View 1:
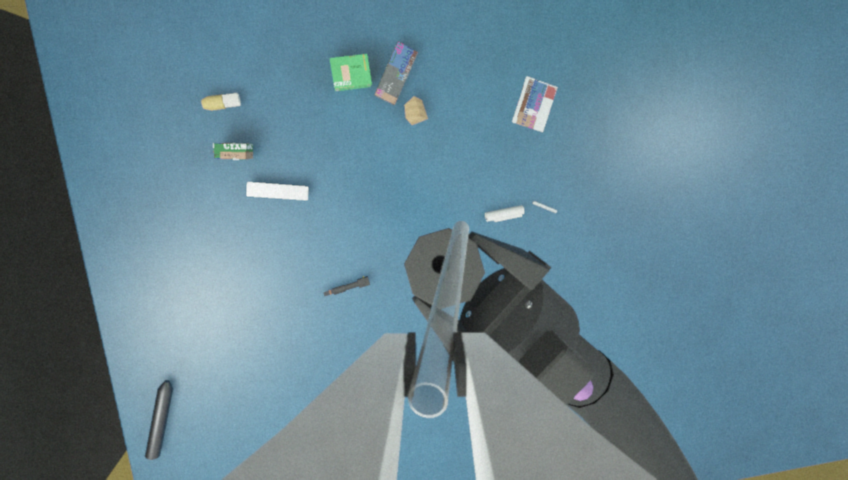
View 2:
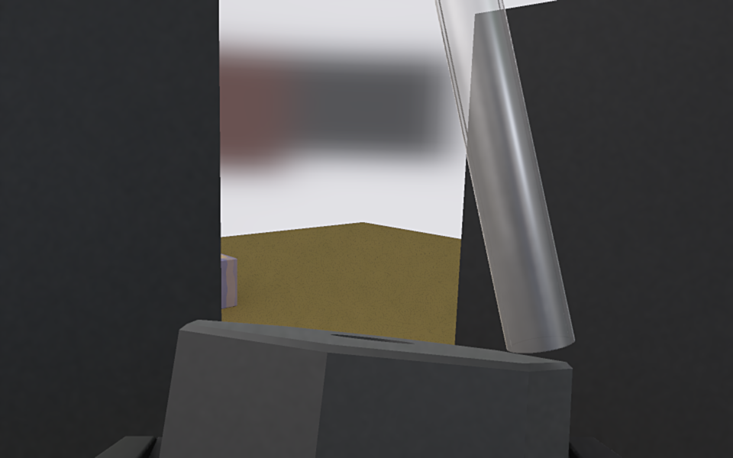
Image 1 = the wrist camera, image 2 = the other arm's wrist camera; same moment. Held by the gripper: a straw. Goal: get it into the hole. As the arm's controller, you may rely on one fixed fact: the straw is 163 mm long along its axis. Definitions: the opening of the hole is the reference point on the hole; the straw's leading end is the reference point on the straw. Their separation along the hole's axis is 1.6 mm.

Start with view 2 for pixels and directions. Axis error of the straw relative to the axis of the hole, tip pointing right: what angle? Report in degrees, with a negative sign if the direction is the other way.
16

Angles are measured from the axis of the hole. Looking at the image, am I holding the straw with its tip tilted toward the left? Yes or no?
No

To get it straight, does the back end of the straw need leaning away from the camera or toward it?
Away from the camera

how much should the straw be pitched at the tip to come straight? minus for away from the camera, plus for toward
+10°

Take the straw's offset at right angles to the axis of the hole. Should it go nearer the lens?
Yes

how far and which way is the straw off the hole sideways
22 mm right

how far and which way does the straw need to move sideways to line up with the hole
22 mm left
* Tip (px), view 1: (461, 228)
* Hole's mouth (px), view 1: (440, 264)
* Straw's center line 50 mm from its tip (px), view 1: (456, 254)
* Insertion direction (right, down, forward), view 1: [0.02, 0.05, 1.00]
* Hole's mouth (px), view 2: (372, 338)
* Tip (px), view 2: (540, 344)
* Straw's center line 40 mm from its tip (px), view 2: (480, 59)
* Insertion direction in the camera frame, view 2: [-0.11, 0.98, -0.15]
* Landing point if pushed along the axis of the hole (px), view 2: (539, 356)
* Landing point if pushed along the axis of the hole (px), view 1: (460, 228)

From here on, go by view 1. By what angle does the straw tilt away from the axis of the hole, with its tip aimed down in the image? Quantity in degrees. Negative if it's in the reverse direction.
-18

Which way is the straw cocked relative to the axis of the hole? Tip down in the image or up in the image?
Up
